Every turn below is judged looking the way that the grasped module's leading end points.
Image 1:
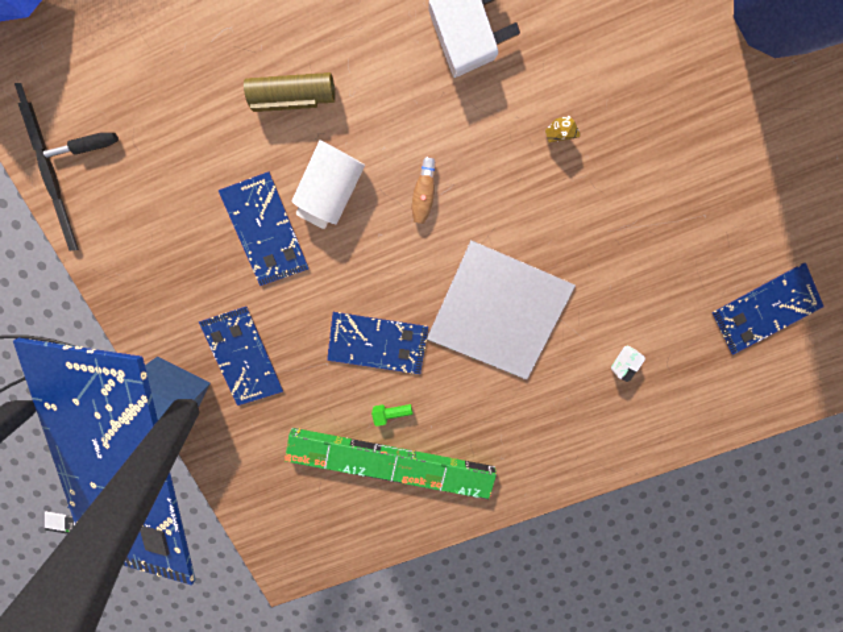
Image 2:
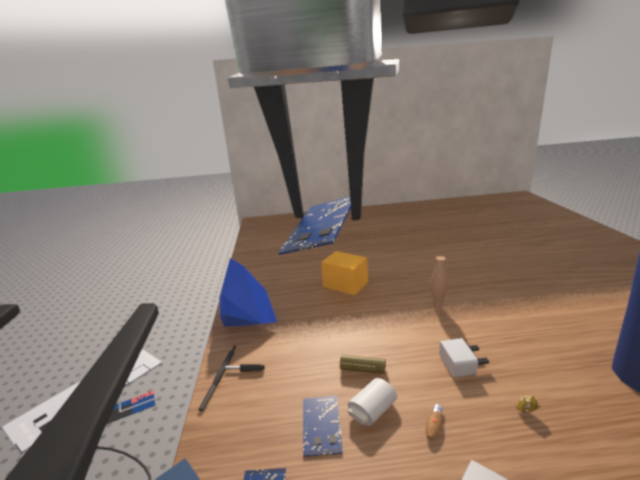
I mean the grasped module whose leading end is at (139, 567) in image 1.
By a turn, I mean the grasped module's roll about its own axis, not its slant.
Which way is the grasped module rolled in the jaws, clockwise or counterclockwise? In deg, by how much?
clockwise, 16°
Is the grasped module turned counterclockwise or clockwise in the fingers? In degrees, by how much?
clockwise, 16°
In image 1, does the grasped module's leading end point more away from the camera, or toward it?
away
